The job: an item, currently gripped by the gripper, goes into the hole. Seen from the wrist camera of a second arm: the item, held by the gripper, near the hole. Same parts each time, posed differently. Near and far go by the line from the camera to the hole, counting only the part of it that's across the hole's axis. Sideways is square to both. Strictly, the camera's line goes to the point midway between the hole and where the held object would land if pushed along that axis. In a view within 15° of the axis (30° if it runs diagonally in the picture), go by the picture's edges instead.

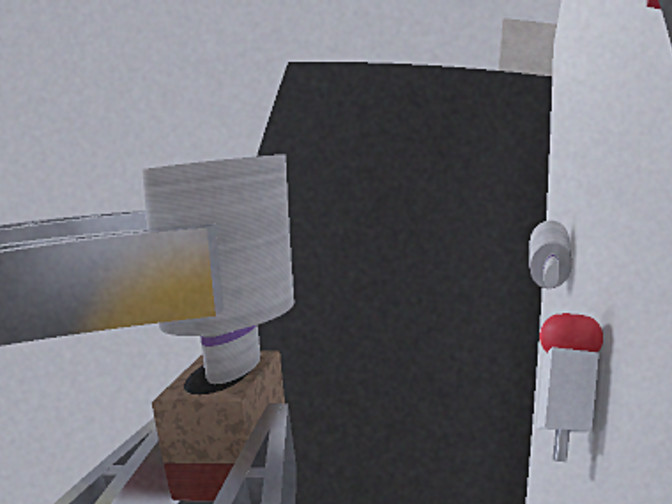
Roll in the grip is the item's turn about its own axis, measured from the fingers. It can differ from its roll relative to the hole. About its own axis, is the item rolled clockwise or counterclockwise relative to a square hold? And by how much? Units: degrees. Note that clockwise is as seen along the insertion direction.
clockwise, 7.6 deg

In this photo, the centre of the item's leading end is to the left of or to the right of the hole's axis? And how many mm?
right, 3.5 mm

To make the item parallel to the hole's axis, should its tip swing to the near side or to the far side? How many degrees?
0.0 deg

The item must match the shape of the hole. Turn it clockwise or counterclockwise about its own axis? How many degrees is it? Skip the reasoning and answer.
counterclockwise, 7.6 deg
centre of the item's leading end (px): x=234, y=368

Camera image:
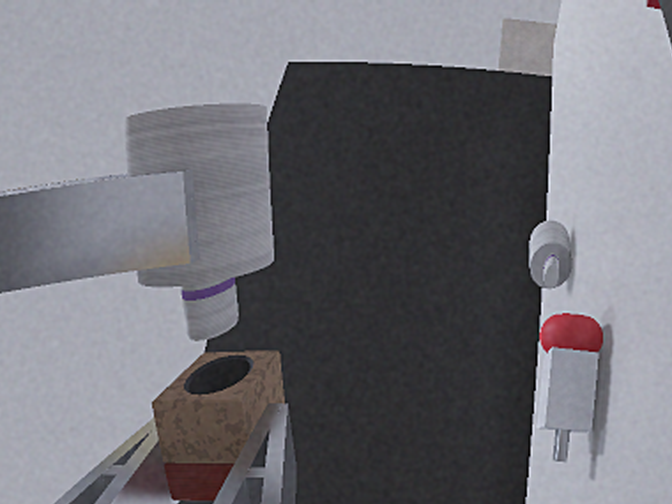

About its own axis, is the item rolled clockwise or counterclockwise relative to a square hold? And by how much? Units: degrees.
0.0 deg

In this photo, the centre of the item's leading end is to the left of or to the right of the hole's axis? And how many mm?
0.0 mm

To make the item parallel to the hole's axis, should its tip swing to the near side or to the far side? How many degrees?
0.0 deg

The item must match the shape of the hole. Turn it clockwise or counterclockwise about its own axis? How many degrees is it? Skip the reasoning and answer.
0.0 deg
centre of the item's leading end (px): x=213, y=327

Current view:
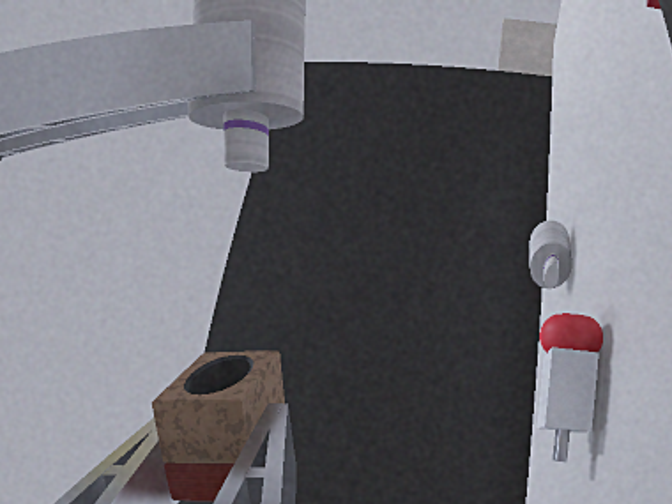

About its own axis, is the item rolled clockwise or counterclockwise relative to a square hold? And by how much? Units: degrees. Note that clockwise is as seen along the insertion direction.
clockwise, 6.5 deg

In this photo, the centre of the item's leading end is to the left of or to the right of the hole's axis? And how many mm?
right, 10.9 mm

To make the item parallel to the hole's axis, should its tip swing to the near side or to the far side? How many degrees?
far side, 8.7 deg

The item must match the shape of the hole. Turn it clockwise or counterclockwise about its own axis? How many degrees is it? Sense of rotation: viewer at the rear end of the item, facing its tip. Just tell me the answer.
counterclockwise, 1.4 deg
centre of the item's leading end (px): x=246, y=167

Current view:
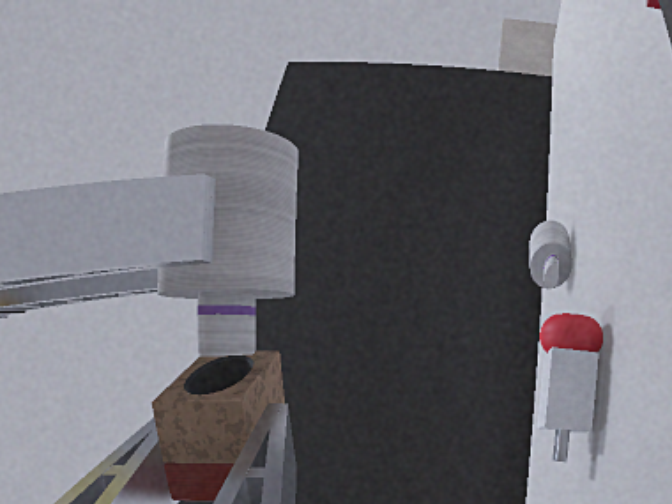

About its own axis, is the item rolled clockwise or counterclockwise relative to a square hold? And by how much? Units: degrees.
0.0 deg

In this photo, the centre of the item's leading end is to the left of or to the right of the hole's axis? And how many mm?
right, 2.3 mm

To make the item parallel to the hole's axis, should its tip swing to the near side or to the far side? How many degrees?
far side, 15.4 deg

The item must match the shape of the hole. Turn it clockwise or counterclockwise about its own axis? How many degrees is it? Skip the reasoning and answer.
counterclockwise, 7.5 deg
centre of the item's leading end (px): x=227, y=354

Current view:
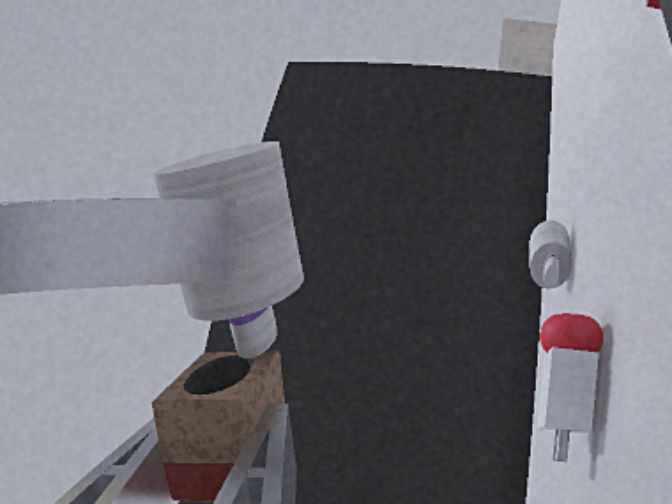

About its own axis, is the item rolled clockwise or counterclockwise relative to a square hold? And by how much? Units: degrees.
clockwise, 0.2 deg

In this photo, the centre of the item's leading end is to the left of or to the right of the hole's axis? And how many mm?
right, 9.9 mm

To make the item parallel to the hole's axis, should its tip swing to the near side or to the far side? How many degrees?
near side, 4.4 deg

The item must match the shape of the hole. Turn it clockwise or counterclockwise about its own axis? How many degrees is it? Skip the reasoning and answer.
clockwise, 3.6 deg
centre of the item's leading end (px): x=257, y=341

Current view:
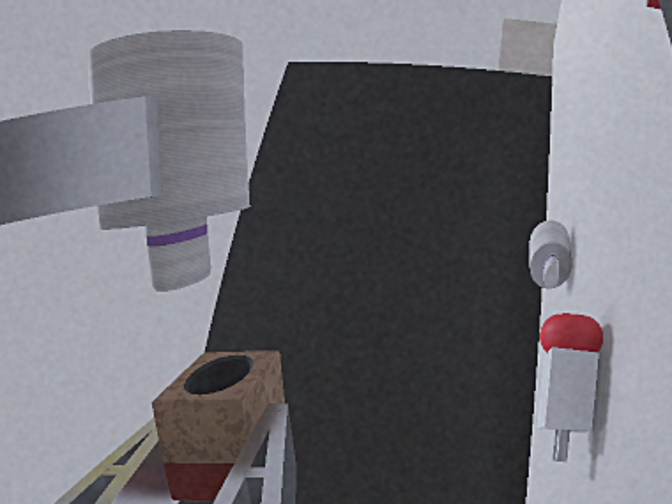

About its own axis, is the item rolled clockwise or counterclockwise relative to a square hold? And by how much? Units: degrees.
0.0 deg

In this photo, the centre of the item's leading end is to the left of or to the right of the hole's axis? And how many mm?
left, 5.3 mm

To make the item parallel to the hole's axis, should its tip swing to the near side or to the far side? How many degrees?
far side, 0.9 deg

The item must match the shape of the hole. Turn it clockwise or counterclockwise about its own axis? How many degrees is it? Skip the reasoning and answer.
0.0 deg
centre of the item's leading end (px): x=183, y=280

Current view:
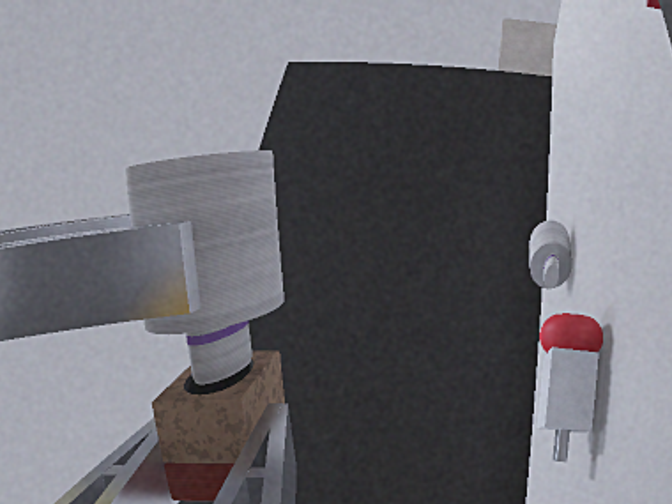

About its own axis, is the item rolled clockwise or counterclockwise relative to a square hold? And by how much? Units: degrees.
clockwise, 6.6 deg

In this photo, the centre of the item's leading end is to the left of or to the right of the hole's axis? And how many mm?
right, 1.1 mm

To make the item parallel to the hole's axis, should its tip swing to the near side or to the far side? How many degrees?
far side, 1.6 deg

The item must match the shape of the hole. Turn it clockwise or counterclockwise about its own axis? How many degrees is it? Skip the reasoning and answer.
counterclockwise, 11.3 deg
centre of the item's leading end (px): x=224, y=369

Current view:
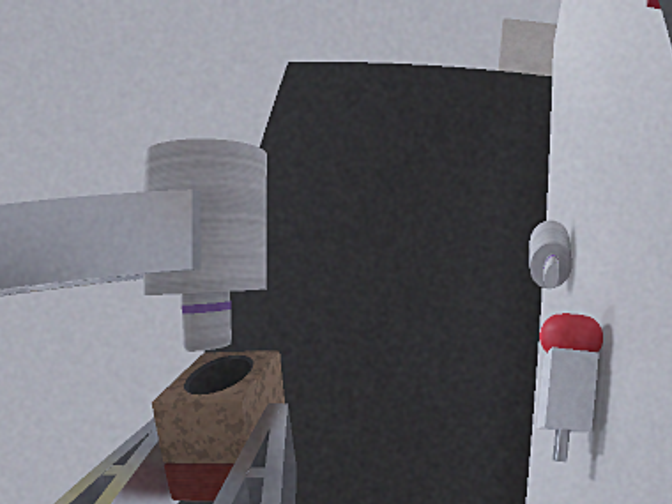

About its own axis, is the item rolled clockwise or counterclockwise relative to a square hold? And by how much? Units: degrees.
0.0 deg

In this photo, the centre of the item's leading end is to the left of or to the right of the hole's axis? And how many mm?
left, 1.8 mm

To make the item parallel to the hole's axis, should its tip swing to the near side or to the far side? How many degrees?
far side, 10.4 deg

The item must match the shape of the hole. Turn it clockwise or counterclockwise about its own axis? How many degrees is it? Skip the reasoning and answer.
0.0 deg
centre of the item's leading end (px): x=208, y=346
